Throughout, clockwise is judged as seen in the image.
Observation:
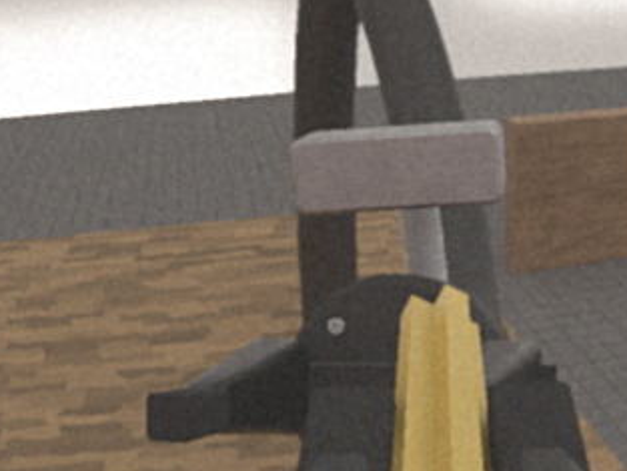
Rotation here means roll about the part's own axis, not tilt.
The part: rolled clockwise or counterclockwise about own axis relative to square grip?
clockwise
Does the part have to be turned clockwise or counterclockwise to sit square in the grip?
counterclockwise
